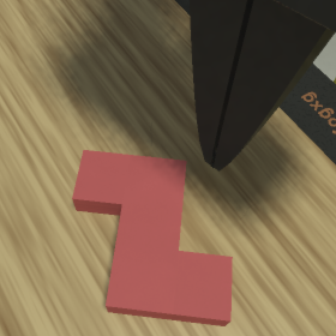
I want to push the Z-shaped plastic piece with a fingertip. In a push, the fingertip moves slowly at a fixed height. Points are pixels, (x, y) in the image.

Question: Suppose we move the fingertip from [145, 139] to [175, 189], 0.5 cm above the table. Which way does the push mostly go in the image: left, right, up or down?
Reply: down

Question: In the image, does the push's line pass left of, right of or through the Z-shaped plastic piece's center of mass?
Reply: Right of it

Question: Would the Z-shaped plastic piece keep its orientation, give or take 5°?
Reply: No
